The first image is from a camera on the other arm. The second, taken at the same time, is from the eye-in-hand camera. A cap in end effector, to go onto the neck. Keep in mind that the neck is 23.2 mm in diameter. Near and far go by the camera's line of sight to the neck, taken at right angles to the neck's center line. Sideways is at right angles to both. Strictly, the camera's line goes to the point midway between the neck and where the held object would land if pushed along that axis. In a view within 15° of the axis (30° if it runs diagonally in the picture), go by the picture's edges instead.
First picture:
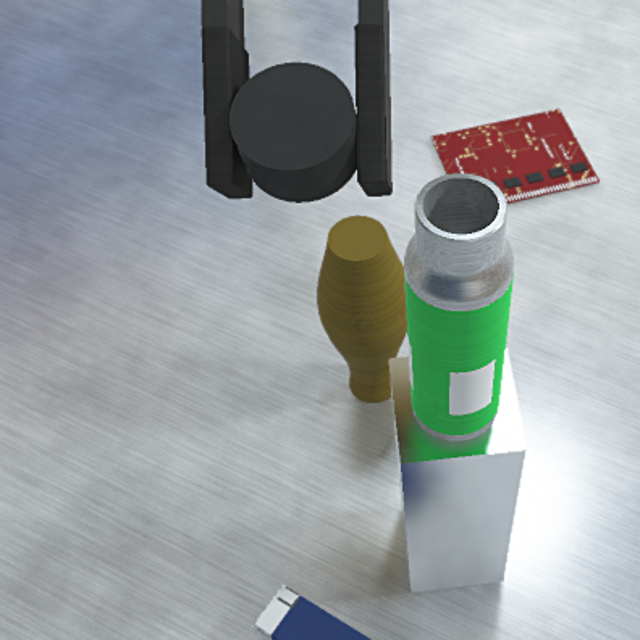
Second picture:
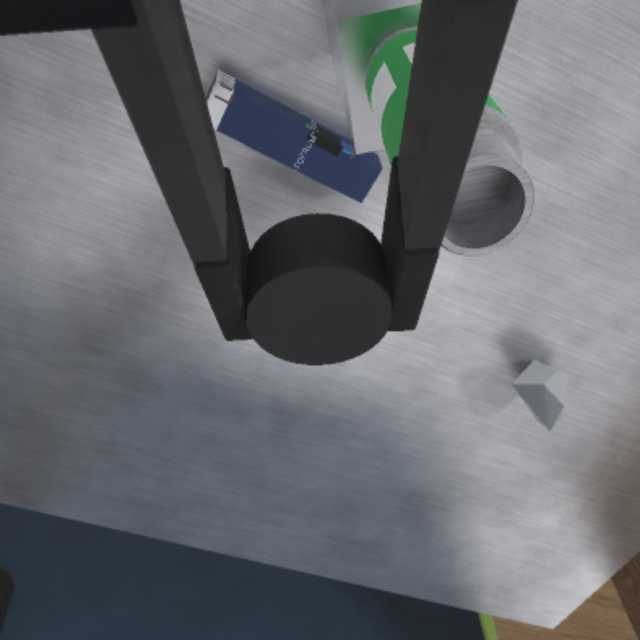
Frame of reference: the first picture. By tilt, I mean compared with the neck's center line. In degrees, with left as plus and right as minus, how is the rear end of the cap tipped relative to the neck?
+3°
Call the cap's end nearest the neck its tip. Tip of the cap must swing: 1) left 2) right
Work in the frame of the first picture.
1
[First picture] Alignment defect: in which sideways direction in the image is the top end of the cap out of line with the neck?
Left
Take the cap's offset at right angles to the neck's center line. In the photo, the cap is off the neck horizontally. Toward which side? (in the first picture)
The left side
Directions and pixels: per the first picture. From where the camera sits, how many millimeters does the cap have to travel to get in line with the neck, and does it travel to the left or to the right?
36 mm, to the right
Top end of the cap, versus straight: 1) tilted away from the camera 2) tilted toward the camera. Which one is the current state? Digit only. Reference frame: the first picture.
2
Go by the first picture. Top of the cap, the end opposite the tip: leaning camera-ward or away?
Camera-ward
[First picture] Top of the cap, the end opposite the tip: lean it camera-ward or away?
Away
